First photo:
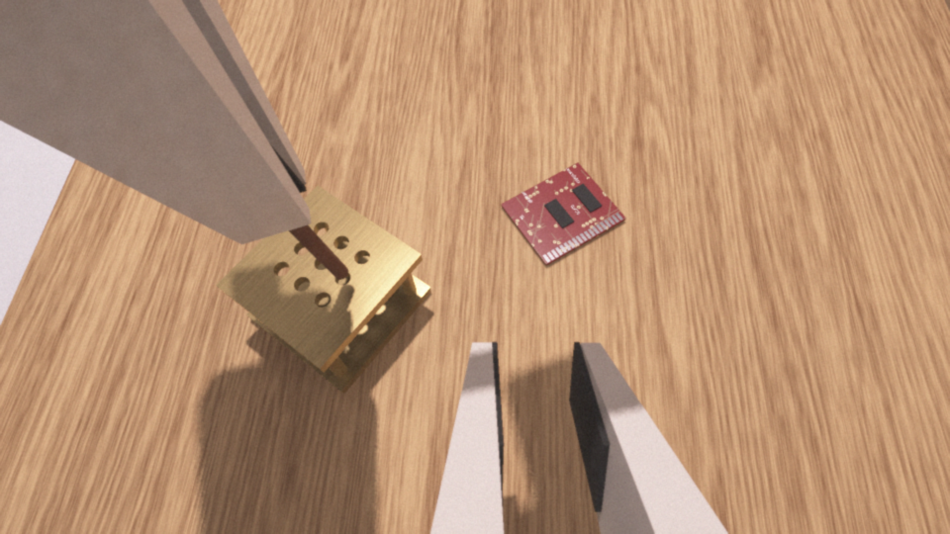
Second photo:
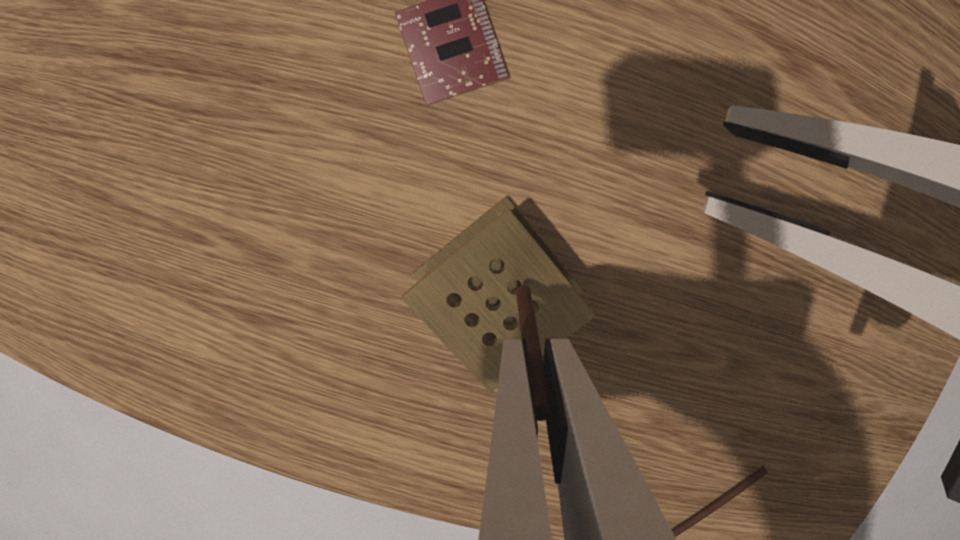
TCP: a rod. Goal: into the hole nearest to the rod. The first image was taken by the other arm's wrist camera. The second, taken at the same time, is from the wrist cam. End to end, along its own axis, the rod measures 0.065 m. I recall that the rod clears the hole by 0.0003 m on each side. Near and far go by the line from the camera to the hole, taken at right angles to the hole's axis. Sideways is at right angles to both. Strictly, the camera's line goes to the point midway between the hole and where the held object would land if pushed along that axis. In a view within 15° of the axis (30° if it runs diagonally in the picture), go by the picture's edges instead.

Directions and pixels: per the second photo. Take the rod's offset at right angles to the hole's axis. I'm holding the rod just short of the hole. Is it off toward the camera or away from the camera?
It's off toward the camera.

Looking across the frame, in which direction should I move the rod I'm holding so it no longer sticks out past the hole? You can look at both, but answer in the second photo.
To the left.

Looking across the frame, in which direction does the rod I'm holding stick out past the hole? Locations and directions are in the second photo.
To the right.

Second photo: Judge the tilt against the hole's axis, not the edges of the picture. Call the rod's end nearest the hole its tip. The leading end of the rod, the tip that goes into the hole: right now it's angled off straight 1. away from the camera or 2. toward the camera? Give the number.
2
